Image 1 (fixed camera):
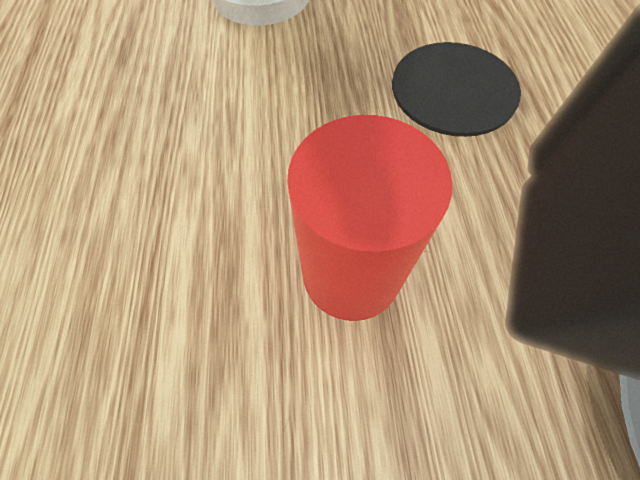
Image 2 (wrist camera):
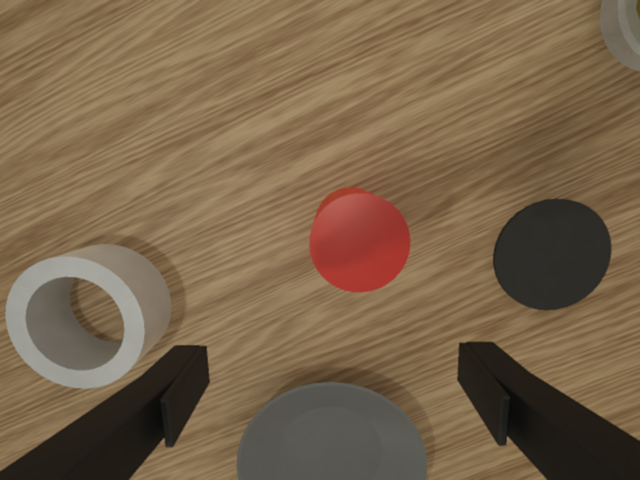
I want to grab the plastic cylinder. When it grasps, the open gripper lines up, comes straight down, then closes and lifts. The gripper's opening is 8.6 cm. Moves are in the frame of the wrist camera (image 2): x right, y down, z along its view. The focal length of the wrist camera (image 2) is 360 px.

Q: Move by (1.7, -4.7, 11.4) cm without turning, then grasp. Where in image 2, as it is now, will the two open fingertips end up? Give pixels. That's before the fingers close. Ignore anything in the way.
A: (287, 233) and (417, 230)

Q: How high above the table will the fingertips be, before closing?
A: 6.6 cm

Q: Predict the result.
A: It's held firmly, and lifts cleanly.

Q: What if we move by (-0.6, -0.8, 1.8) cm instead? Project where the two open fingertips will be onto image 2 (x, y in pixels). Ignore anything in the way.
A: (209, 327) and (425, 324)

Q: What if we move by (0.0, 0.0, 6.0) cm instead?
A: (244, 323) and (412, 321)

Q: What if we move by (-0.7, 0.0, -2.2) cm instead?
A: (159, 388) and (461, 386)

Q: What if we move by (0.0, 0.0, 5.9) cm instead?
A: (244, 324) and (413, 322)
